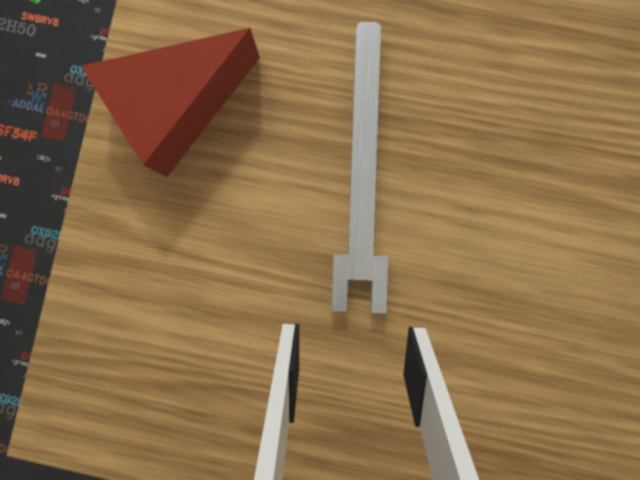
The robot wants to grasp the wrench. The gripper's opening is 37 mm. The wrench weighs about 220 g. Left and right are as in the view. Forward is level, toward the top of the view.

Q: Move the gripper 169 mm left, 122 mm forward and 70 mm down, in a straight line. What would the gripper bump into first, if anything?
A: Nothing

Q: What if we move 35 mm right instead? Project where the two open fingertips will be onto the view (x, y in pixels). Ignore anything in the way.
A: (399, 348) and (506, 351)

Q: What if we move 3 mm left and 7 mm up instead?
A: (288, 352) and (400, 355)

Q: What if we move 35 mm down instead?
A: (304, 331) and (391, 333)

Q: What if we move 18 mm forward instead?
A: (299, 295) and (405, 298)

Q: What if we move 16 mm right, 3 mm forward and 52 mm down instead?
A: (340, 318) and (419, 320)

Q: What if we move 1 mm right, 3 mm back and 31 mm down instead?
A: (306, 339) and (394, 342)

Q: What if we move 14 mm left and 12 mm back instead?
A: (260, 381) and (366, 385)
